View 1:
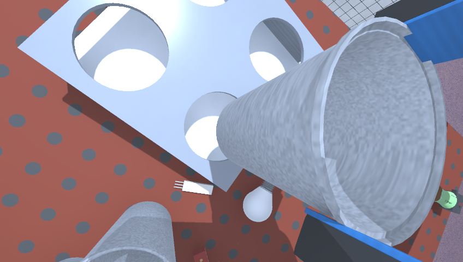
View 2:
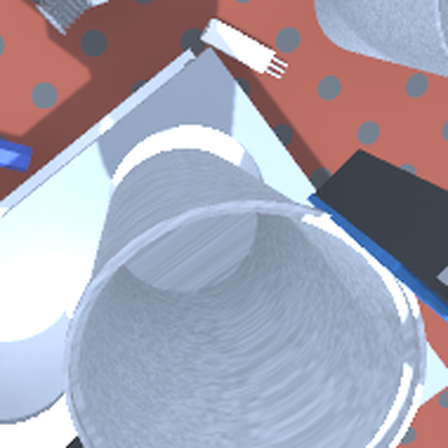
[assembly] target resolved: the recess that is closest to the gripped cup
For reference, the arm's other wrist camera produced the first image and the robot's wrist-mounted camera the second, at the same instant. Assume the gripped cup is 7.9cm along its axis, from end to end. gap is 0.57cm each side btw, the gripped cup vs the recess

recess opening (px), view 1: (219, 127)
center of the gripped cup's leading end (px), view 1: (248, 131)
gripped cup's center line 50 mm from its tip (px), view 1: (309, 131)
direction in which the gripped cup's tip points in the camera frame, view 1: [-0.42, 0.00, 0.91]
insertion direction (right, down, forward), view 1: [-0.34, -0.06, 0.94]
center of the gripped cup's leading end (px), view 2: (182, 222)
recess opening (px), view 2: (187, 206)
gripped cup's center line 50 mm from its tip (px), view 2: (212, 297)
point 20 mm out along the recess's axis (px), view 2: (201, 222)
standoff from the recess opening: 32.4 mm
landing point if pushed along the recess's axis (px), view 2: (162, 197)
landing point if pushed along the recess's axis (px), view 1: (231, 128)
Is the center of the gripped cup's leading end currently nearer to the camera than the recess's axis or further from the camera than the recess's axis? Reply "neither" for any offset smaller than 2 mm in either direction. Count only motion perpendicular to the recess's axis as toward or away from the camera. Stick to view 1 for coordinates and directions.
further
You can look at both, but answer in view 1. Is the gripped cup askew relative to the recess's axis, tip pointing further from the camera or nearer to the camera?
nearer
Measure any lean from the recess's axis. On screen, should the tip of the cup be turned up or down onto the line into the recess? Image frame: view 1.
up
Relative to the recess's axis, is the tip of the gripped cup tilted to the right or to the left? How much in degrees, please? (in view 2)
right, 5°
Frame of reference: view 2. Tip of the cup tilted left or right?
Right
